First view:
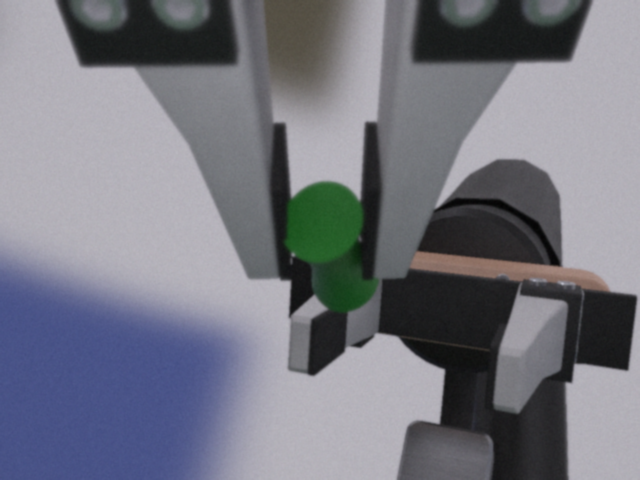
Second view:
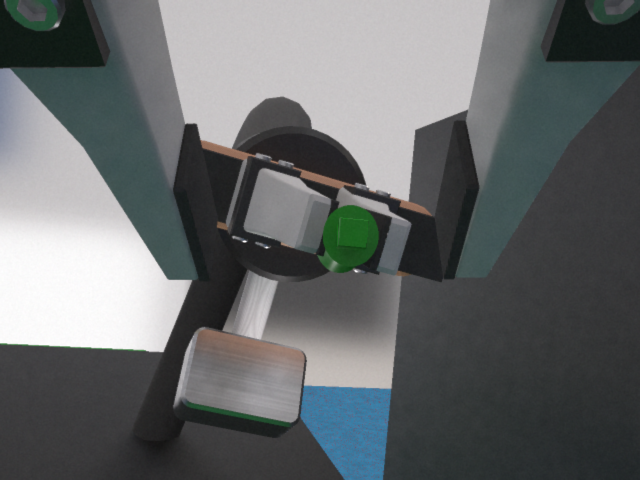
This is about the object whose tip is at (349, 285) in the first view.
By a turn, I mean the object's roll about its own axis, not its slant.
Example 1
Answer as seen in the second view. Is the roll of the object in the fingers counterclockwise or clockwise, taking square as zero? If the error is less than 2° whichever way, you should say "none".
counterclockwise

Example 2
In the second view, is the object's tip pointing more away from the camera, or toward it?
toward

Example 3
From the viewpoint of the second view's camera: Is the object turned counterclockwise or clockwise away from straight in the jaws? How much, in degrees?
counterclockwise, 9°
